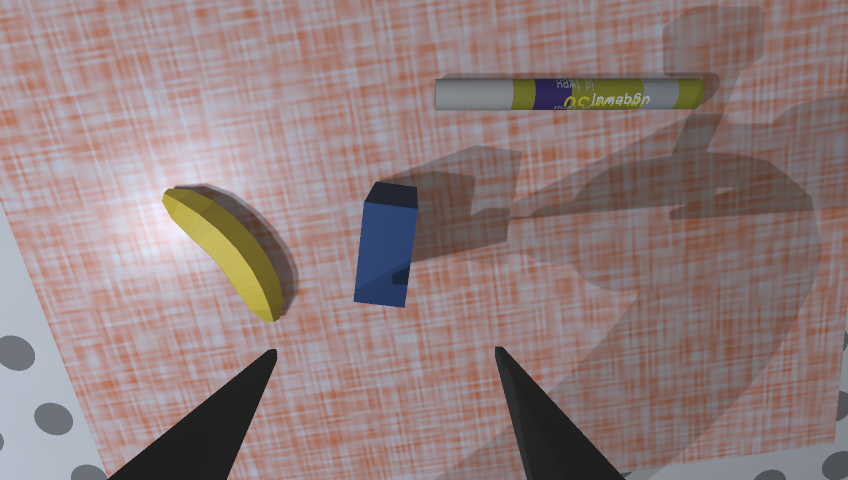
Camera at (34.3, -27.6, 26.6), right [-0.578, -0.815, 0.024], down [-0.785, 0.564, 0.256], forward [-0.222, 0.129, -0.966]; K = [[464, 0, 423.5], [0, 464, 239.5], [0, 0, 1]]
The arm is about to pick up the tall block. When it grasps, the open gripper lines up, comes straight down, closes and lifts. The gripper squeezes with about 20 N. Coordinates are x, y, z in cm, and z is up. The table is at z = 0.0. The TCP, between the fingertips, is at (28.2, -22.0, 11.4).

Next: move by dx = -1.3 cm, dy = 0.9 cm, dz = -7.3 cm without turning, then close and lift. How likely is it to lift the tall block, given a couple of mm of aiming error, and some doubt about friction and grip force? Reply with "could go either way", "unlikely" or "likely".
unlikely
